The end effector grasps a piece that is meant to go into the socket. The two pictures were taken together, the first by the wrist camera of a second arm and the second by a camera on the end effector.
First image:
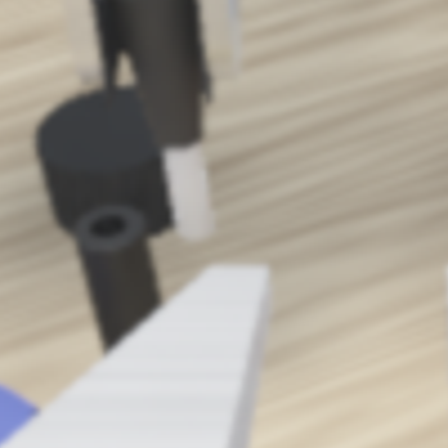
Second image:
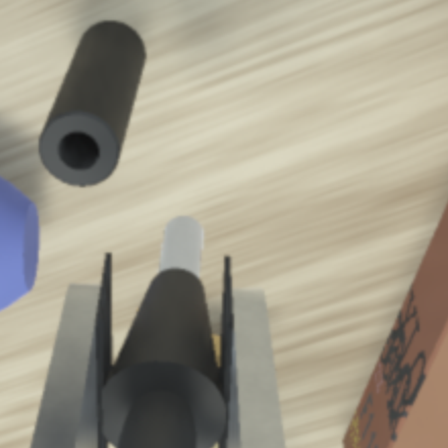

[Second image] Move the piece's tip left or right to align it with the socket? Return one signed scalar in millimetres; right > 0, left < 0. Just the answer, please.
-16.3
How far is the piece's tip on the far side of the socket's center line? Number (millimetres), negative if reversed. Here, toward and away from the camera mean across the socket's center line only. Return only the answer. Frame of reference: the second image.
5.7
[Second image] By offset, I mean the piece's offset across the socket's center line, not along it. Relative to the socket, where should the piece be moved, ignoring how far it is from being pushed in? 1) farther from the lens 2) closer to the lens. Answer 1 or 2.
2
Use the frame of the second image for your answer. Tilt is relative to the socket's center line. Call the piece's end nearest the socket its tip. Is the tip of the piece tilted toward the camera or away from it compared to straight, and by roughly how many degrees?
Away from the camera, 2°
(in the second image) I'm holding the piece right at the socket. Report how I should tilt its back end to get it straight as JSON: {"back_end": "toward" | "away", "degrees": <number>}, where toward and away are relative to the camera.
{"back_end": "away", "degrees": 2}
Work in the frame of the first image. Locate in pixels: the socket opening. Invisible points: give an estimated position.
(108, 226)
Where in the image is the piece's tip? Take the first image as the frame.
(196, 229)
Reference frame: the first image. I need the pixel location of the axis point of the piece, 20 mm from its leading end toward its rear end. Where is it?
(176, 113)
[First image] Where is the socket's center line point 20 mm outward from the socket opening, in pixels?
(82, 117)
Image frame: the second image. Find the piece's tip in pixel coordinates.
(183, 232)
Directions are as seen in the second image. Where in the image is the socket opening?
(78, 151)
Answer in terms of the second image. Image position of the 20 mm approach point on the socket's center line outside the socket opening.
(54, 221)
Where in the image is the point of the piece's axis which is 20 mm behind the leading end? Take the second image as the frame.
(174, 308)
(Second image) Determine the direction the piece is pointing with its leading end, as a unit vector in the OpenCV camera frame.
[0.06, -0.52, 0.85]
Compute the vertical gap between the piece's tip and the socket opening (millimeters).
4.8
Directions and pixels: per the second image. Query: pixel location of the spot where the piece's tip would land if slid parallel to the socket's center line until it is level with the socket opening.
(186, 215)
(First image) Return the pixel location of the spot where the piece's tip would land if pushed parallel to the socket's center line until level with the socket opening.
(201, 255)
